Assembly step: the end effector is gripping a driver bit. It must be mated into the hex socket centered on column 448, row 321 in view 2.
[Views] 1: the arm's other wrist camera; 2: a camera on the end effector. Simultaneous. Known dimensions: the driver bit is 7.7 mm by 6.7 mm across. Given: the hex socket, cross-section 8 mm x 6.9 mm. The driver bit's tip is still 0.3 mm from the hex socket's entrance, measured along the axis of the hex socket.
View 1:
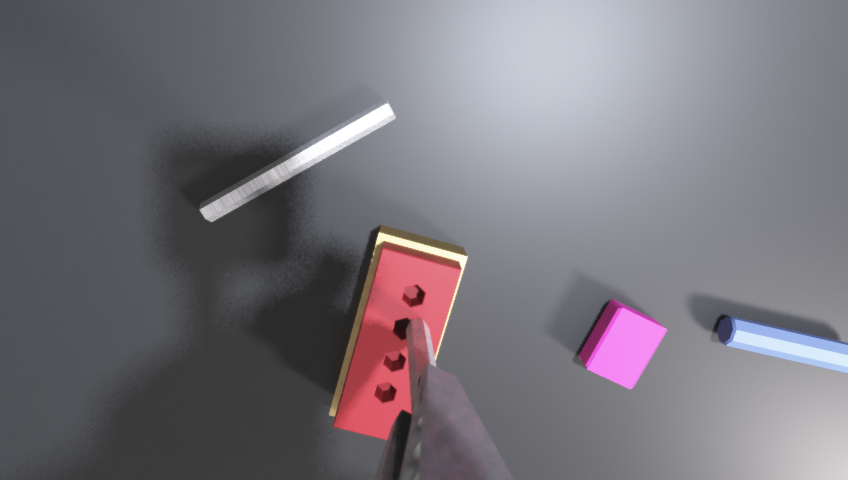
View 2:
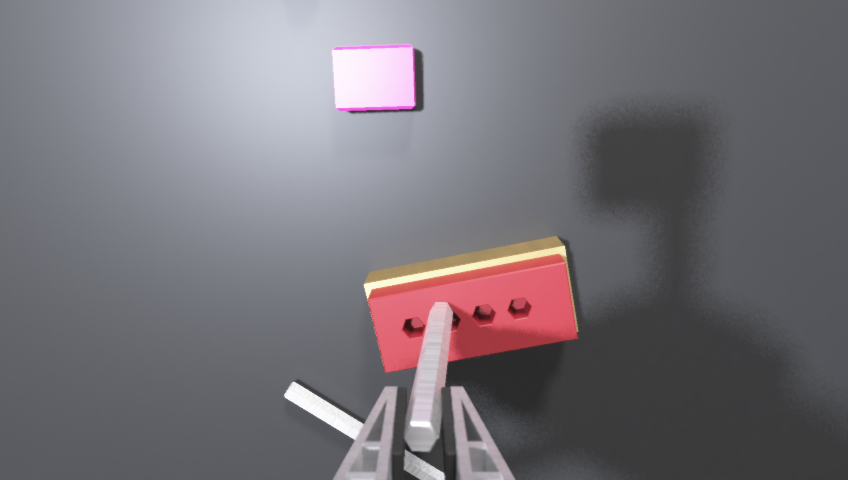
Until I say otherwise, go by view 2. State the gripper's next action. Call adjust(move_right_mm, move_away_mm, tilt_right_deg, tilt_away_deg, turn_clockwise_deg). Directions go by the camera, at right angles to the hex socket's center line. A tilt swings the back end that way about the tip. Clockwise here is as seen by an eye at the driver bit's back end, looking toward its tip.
adjust(2.4, 3.9, 3, 0, -12)
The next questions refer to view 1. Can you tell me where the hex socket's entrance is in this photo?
[403, 329]
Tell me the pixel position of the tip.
[417, 328]
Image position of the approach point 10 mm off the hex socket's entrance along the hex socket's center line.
[403, 340]
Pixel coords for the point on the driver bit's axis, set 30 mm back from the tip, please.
[421, 360]
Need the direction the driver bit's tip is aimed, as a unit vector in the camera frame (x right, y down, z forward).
[-0.05, -0.16, 0.99]
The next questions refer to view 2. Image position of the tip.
[441, 311]
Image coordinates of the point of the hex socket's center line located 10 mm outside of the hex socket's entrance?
[448, 333]
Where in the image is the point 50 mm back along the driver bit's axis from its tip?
[430, 378]
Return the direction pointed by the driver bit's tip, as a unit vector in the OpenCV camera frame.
[0.09, -0.22, 0.97]
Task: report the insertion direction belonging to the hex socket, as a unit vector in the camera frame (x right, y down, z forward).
[0.04, -0.22, 0.97]
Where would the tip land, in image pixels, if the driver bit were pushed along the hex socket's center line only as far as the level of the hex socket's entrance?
[441, 310]
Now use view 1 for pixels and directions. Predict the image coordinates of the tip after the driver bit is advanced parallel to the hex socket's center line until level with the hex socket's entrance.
[417, 327]
